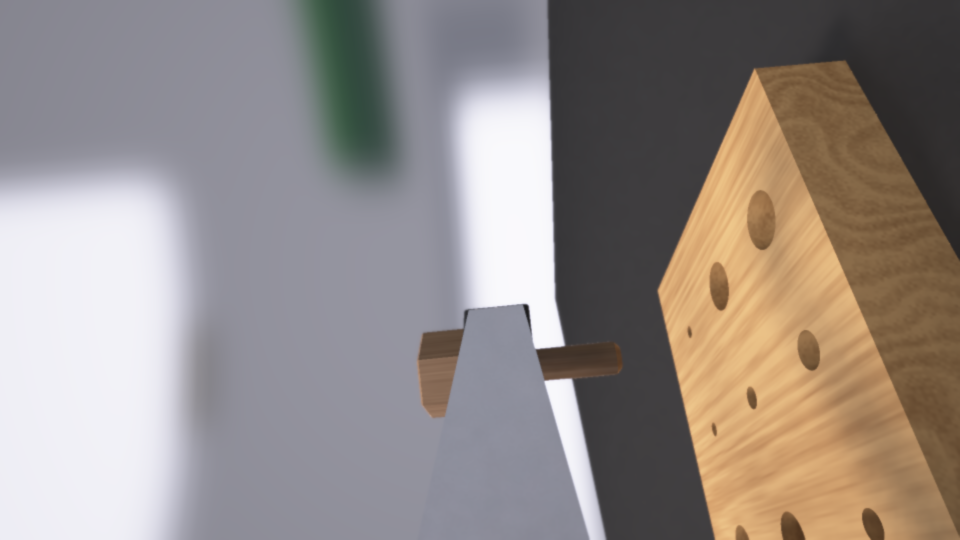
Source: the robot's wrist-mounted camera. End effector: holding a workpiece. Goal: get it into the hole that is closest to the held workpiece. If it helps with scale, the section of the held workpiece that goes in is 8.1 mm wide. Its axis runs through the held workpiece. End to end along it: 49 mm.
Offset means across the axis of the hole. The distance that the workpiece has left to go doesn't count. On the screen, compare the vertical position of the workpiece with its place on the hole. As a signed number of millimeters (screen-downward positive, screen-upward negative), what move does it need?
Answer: +1.1 mm
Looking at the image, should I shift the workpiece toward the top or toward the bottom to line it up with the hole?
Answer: Shift it toward the bottom of the image.
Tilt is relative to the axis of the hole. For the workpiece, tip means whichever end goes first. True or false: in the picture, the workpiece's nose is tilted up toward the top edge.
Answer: True
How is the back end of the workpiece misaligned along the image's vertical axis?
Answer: Tilted down
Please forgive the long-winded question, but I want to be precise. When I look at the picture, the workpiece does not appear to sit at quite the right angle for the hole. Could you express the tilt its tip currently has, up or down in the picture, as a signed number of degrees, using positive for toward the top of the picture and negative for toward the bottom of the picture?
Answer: +2°
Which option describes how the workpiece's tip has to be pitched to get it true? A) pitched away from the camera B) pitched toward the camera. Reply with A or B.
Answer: A
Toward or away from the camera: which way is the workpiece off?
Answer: Away from the camera
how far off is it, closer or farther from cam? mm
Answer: farther, 7.9 mm
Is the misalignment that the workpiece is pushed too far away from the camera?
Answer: Yes
